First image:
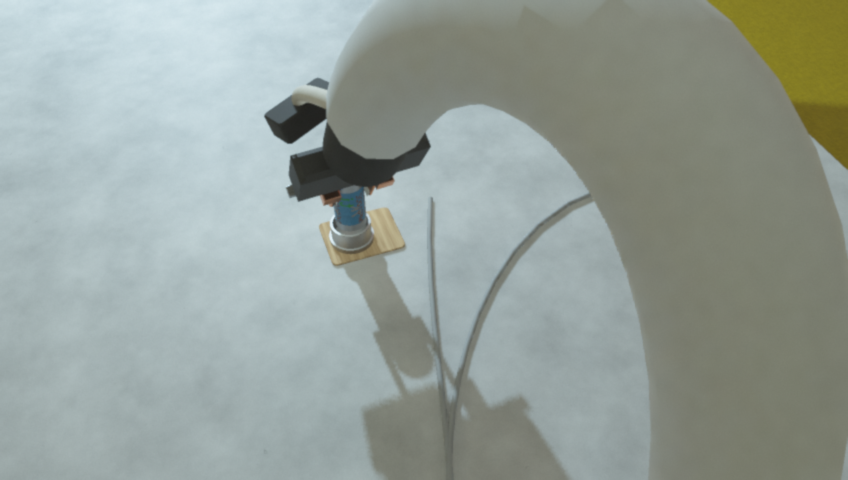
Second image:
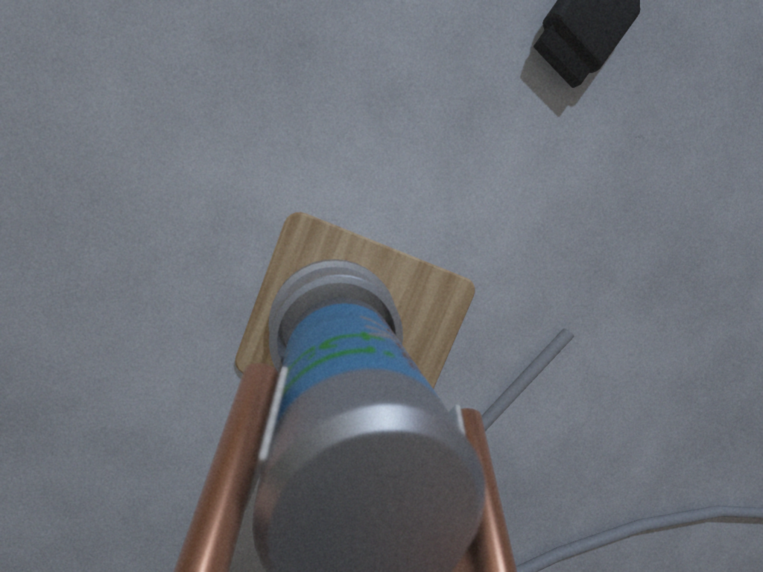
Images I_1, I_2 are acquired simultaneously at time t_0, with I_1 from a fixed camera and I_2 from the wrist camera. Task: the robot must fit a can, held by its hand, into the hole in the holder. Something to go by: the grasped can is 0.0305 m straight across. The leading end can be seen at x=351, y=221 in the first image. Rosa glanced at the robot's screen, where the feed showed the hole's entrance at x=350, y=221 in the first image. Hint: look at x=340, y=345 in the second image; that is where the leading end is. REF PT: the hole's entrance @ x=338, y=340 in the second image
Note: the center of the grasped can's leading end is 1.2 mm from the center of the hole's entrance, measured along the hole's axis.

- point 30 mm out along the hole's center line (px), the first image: x=347, y=199
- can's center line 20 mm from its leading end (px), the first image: x=349, y=206
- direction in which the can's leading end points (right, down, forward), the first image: [0.00, 0.68, 0.73]
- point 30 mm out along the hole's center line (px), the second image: x=347, y=386
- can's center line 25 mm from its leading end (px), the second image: x=348, y=383
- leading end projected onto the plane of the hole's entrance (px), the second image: x=339, y=344
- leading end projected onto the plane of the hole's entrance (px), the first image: x=351, y=222

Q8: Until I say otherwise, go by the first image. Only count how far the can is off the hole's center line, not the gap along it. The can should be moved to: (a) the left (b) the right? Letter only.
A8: a

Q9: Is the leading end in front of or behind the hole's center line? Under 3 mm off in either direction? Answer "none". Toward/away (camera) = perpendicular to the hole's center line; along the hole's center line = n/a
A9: none

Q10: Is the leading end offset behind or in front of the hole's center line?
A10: in front
